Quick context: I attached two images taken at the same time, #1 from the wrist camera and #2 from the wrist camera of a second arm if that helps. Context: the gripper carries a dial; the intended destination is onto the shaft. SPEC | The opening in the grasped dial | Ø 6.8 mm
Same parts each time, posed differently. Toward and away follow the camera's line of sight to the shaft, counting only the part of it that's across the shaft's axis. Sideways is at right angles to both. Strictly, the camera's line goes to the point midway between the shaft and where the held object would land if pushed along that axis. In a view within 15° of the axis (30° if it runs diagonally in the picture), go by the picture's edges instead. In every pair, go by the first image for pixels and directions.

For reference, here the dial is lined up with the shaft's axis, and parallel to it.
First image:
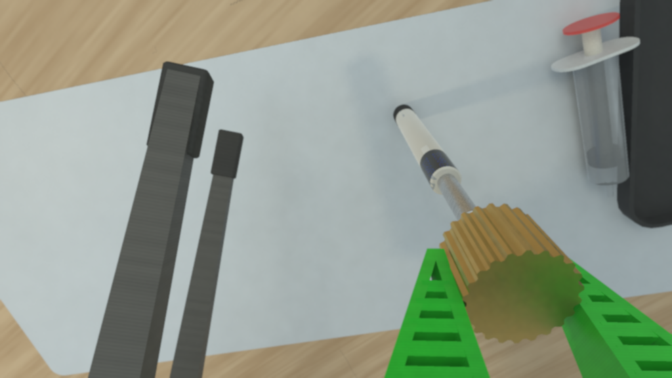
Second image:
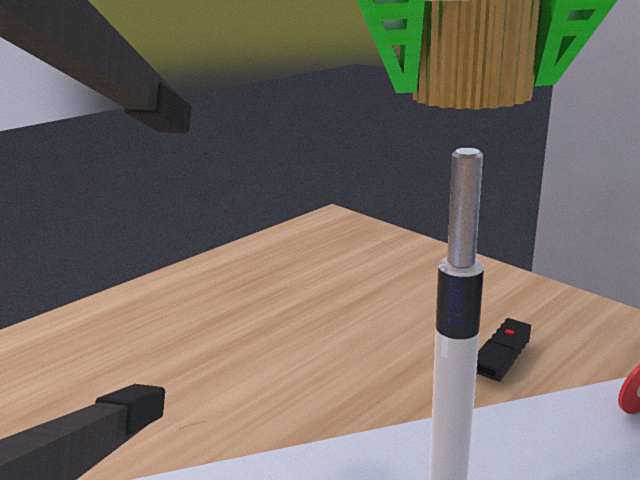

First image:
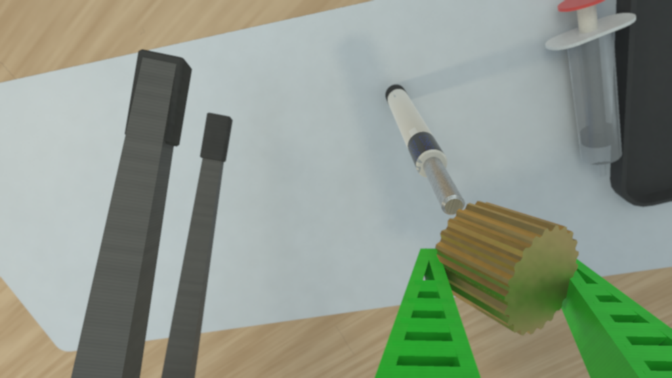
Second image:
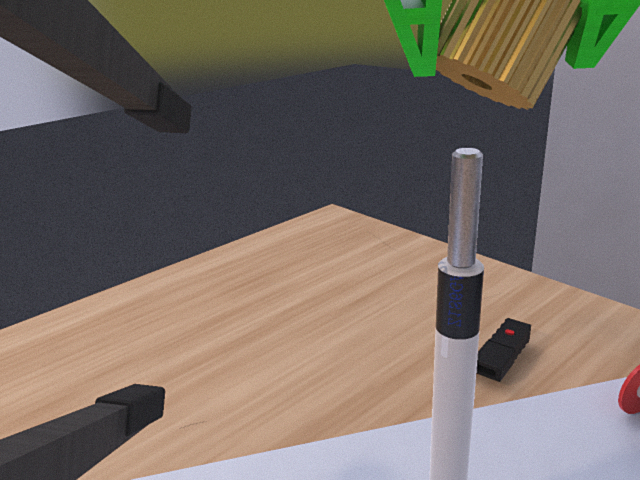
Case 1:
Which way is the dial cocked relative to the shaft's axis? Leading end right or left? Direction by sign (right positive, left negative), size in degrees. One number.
-32

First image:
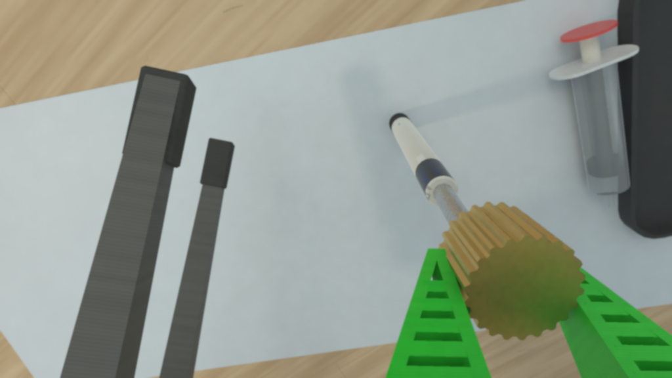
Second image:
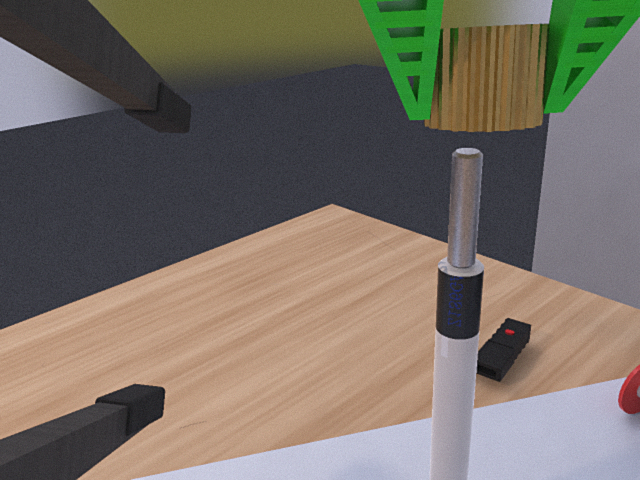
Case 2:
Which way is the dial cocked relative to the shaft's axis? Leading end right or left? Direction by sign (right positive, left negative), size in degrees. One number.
-4
